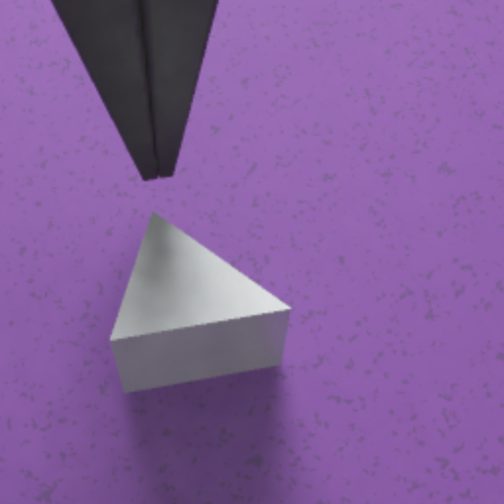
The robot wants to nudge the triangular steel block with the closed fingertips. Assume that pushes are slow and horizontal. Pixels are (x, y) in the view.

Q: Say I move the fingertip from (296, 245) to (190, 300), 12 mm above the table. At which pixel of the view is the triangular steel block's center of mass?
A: (186, 316)

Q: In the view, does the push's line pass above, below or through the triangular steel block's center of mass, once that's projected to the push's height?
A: Above it

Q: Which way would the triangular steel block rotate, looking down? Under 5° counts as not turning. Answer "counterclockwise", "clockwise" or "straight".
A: counterclockwise
